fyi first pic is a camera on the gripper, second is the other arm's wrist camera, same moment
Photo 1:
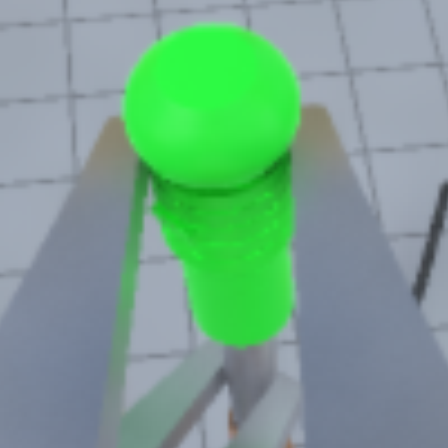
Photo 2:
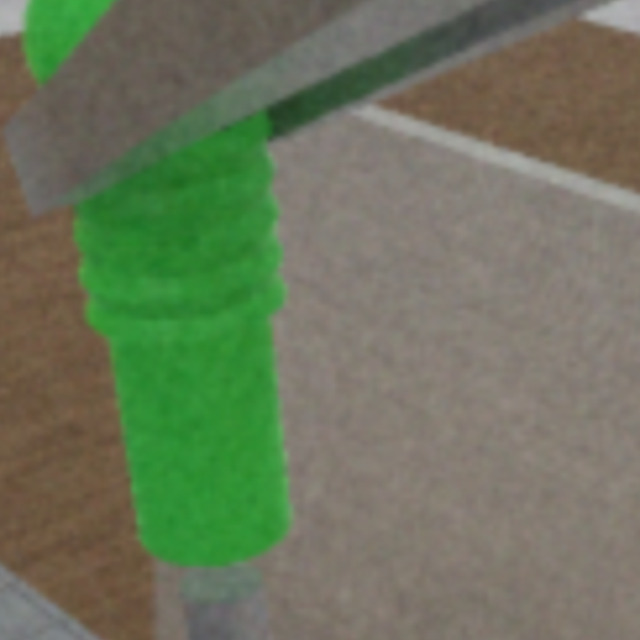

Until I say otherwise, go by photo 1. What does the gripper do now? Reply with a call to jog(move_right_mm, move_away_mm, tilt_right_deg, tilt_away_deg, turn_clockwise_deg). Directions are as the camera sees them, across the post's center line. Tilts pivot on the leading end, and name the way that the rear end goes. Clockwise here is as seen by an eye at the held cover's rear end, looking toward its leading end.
jog(0.0, 0.1, 1, 0, 0)

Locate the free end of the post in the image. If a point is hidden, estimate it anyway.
(245, 319)

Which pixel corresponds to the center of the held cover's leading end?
(242, 300)

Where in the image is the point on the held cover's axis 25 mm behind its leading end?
(227, 201)

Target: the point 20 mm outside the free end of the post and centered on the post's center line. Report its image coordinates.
(235, 245)

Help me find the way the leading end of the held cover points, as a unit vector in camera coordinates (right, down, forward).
[0.10, 0.63, 0.77]

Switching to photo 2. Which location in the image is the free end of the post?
(221, 582)

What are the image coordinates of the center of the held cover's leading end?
(215, 528)

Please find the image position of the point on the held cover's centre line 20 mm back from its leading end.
(189, 327)

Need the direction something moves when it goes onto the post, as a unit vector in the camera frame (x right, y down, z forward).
[0.10, 0.84, 0.53]

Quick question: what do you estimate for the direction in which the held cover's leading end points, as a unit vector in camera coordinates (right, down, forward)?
[0.10, 0.84, 0.54]

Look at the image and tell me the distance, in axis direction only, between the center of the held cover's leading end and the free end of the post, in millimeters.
5.8

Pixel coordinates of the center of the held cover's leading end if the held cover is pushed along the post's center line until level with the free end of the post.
(222, 582)

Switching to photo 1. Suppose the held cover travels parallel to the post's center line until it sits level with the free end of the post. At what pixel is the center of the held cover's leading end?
(245, 320)
